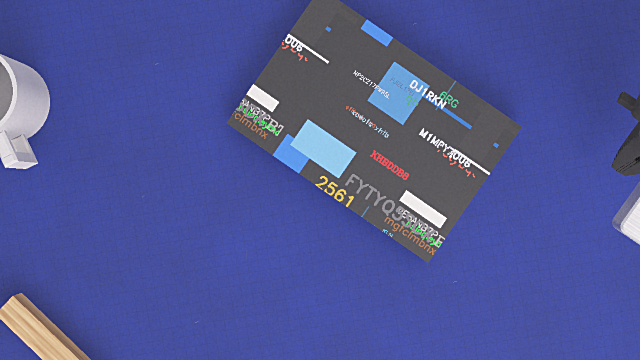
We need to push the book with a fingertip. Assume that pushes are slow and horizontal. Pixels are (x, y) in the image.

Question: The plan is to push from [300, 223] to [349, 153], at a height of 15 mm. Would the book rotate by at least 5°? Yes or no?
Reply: No
